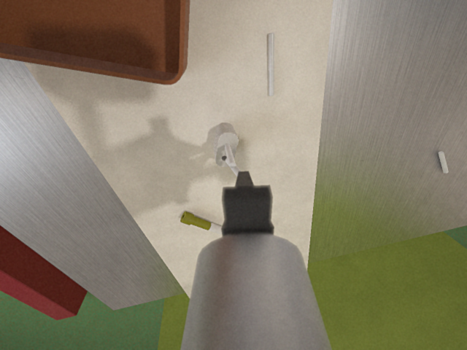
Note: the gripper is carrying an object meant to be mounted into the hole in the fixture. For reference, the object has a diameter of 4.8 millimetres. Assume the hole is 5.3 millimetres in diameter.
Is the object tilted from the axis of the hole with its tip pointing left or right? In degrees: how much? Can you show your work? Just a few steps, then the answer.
Tip at (227, 159)
20 mm back along its center line: (237, 171)
If it were straight, that would be at (231, 172)
The difference has a component of 6.2 px right
At about 1.34 px/mm, that's 6.2 / 1.34 = 4.6 mm
Its rear end leans asin(4.6 / 20) = 13° that way, so its tip points left
Answer: left, 13°

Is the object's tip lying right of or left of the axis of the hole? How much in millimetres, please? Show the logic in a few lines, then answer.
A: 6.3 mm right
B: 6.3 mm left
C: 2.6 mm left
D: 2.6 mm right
Tip at (227, 159), hole at (224, 158)
Gap along the axis ≈ 15.6 mm
Pushed straight in, it lands at (225, 151)
Its miss has a component of 2.9 px right
Scale that way ≈ 1.1 px/mm
Offset = 2.9 / 1.1 = 2.6 mm
Answer: D

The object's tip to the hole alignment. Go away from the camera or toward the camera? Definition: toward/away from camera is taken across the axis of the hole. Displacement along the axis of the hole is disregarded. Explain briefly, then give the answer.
Tip at (227, 159), hole at (224, 158)
Gap along the axis ≈ 15.6 mm
Pushed straight in, it lands at (225, 151)
Its miss has a component of 6.3 px toward the camera
Scale that way ≈ 0.97 px/mm
Offset = 6.3 / 0.97 = 6.5 mm
Answer: away

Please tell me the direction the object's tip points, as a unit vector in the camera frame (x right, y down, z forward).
[-0.37, -0.50, 0.78]

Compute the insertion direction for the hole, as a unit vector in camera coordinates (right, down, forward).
[-0.15, -0.55, 0.82]
